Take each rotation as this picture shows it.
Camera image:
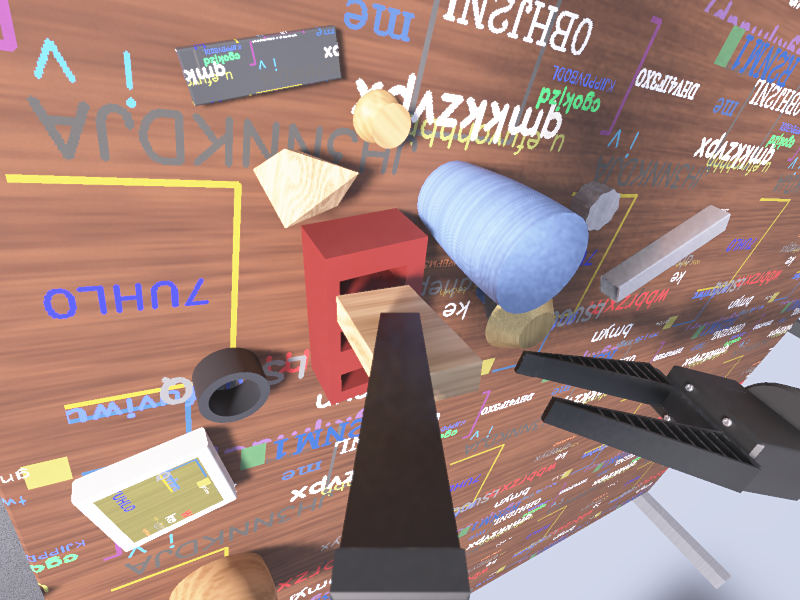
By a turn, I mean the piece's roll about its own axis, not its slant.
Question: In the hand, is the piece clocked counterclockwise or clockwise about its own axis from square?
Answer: clockwise
